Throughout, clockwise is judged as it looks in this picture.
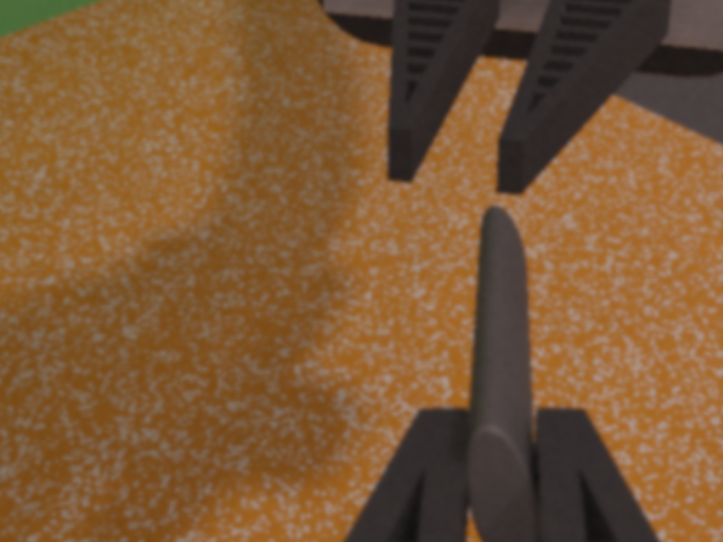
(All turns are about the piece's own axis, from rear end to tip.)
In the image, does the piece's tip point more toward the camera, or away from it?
Away

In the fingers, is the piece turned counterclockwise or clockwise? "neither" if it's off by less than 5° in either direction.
Counterclockwise
